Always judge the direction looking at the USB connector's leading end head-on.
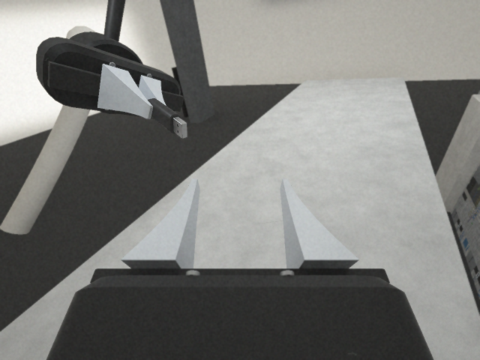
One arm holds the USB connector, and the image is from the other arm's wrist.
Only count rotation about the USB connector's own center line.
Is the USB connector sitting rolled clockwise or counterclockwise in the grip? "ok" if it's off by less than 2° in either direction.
counterclockwise
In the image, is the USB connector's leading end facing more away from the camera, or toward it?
toward
